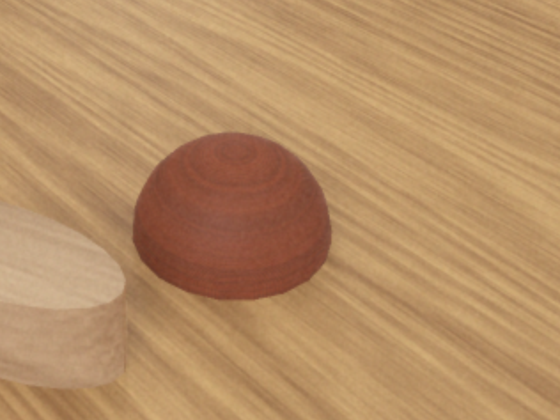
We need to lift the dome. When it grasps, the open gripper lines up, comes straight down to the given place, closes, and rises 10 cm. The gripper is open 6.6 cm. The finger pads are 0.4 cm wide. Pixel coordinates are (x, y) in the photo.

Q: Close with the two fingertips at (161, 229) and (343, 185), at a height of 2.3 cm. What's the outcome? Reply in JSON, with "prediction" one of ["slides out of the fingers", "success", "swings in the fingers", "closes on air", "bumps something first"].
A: {"prediction": "slides out of the fingers"}
